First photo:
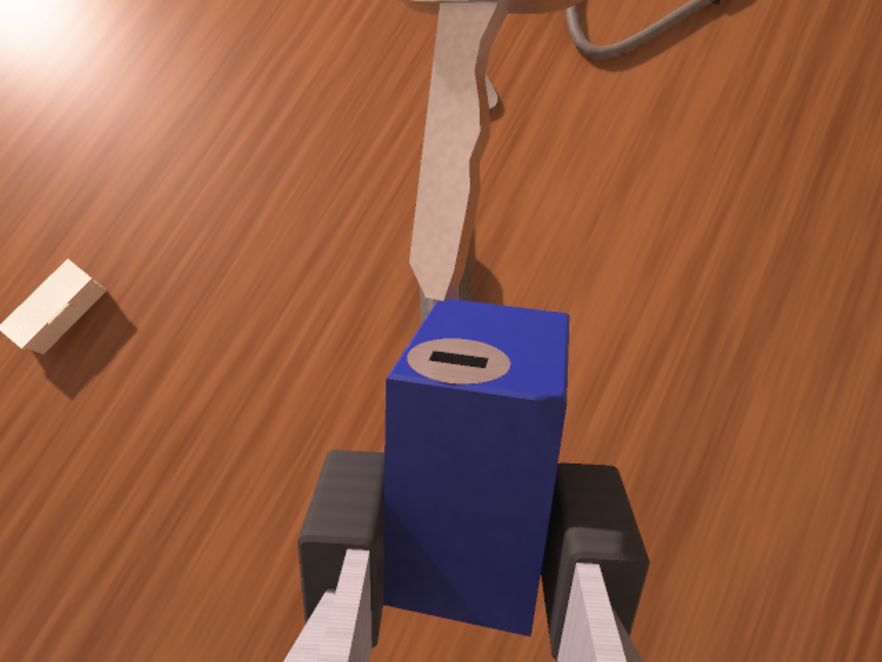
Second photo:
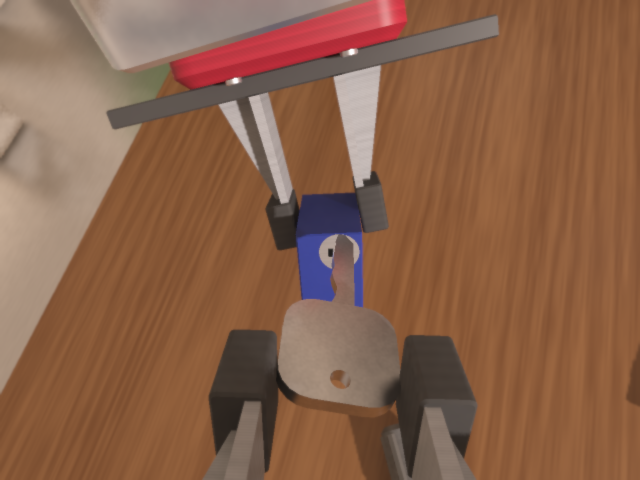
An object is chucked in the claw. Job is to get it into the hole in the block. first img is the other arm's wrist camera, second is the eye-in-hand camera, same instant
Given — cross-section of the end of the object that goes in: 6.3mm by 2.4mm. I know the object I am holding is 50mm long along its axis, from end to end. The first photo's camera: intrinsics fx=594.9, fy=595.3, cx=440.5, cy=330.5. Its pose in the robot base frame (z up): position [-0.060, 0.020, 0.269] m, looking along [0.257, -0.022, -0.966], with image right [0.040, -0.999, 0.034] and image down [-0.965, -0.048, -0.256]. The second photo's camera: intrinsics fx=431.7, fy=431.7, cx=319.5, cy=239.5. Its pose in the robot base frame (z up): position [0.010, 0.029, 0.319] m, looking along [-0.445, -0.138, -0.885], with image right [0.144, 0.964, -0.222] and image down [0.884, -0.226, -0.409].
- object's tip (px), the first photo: [440, 298]
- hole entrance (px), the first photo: [458, 359]
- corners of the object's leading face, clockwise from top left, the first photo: [425, 297], [437, 295], [454, 298], [443, 301]
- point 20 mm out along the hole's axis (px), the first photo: [470, 189]
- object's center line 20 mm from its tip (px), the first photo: [469, 77]
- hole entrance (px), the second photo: [339, 252]
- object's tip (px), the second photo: [340, 238]
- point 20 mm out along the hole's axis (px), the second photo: [340, 288]
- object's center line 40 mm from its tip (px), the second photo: [338, 361]
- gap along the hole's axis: 11.3 mm
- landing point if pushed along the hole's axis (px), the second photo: [340, 221]
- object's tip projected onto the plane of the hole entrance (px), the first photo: [434, 400]
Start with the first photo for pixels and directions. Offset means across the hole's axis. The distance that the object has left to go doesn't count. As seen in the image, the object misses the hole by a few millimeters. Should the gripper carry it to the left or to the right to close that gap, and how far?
To the right, 2.4 mm
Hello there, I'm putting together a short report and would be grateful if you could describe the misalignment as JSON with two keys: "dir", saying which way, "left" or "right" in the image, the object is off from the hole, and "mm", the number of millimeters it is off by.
{"dir": "left", "mm": 2.4}
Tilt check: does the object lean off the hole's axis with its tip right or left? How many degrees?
left, 4°
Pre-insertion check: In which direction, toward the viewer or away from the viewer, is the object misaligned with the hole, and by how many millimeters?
Toward the viewer, 10.2 mm
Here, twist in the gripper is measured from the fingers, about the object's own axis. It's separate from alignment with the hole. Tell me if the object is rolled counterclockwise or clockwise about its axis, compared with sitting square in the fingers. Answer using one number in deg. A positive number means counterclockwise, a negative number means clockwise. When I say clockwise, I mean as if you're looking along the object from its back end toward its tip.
-11
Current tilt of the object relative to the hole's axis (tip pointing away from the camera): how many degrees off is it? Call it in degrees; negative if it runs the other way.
-11
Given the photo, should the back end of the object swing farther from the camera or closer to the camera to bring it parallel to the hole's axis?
closer
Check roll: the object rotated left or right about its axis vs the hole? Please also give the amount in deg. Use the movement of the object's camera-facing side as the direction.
left, 15°
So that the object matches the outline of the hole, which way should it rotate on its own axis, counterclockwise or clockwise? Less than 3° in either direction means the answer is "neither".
counterclockwise
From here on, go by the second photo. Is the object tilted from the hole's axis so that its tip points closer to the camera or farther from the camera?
closer
